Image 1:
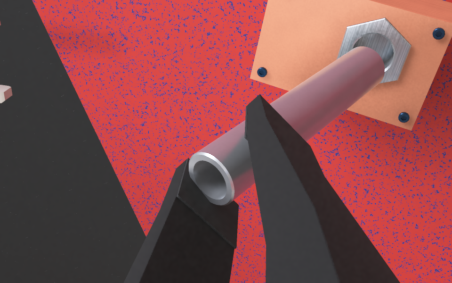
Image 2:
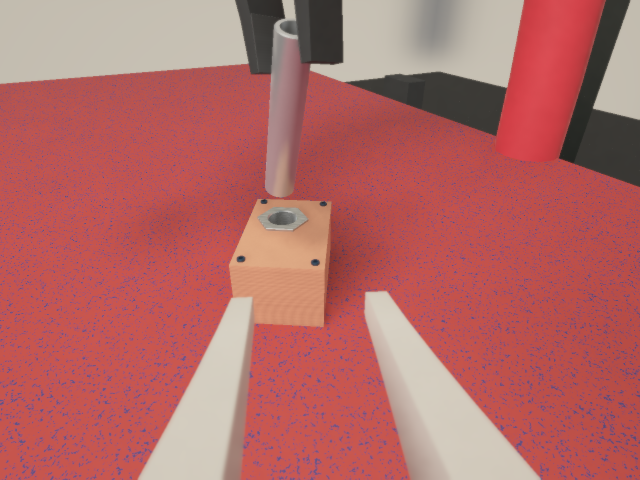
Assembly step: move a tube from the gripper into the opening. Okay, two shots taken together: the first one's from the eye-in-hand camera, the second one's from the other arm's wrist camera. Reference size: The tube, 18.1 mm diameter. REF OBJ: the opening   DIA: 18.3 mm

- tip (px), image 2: (279, 186)
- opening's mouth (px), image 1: (372, 54)
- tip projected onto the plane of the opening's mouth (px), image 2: (281, 218)
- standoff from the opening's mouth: 22.5 mm
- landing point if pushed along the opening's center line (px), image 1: (369, 51)
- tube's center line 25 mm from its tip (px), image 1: (333, 89)
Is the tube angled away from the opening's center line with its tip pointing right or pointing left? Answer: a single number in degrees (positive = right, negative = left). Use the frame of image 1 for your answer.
+19
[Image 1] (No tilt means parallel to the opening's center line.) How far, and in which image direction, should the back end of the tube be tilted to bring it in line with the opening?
19° to the right
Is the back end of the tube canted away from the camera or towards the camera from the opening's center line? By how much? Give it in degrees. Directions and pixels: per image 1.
9 deg away
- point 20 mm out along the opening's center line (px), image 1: (367, 68)
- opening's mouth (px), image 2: (282, 217)
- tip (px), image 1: (364, 67)
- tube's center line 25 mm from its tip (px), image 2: (282, 155)
